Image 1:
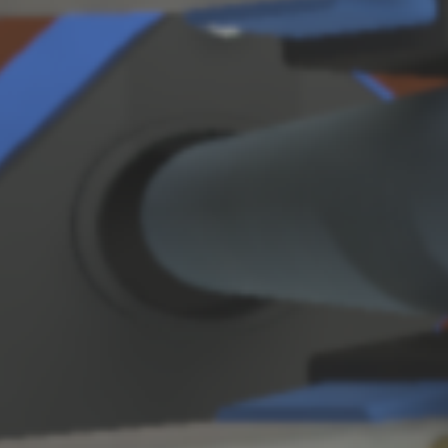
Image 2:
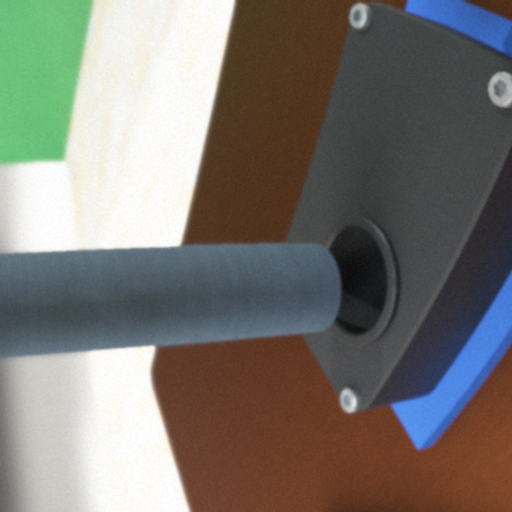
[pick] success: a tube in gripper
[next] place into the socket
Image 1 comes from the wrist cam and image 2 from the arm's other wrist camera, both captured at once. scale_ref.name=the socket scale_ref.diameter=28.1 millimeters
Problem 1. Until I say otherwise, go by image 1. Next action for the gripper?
It's lined up and straight, so guide it straight in.
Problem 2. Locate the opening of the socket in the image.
x=216, y=225
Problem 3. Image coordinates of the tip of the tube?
x=235, y=215
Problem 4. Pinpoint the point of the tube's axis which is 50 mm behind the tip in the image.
x=342, y=209
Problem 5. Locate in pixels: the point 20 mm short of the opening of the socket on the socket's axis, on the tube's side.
x=250, y=223
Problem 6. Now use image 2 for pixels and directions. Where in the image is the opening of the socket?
x=351, y=280
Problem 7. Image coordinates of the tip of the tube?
x=314, y=287
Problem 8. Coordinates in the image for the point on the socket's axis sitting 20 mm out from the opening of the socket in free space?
x=288, y=283
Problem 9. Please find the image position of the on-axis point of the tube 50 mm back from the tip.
x=122, y=298
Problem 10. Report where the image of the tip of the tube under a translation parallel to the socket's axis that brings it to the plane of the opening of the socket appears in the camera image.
x=351, y=285
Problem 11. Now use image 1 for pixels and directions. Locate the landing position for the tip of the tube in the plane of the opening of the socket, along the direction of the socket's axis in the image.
x=215, y=216
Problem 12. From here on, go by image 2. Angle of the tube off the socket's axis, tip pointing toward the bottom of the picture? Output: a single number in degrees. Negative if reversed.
0
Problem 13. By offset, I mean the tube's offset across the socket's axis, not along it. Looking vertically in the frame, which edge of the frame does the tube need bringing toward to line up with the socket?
The top edge
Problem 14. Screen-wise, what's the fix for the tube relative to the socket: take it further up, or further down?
Take it further up on the screen.
